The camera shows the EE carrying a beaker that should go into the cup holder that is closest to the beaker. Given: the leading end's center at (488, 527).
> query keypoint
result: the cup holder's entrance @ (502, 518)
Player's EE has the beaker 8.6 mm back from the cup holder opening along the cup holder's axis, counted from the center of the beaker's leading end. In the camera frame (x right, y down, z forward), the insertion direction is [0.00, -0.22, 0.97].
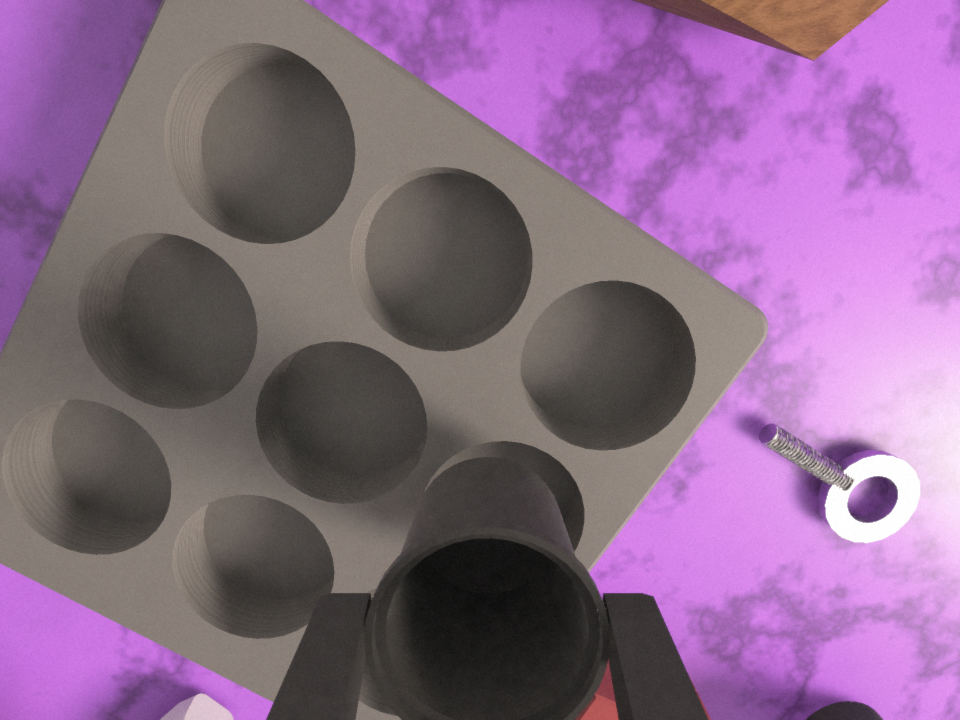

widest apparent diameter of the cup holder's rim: 165 px
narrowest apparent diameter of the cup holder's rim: 149 px
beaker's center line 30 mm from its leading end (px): (487, 622)
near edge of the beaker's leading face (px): (485, 457)
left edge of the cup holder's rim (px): (419, 521)
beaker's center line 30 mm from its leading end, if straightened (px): (488, 637)
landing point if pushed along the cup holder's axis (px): (488, 505)

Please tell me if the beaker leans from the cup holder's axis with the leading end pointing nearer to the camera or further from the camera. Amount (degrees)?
further, 4°

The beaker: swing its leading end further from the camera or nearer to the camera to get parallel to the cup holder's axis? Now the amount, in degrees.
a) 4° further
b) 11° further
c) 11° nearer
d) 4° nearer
d

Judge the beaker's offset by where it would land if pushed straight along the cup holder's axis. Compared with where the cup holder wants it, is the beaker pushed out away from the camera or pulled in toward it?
Pulled in
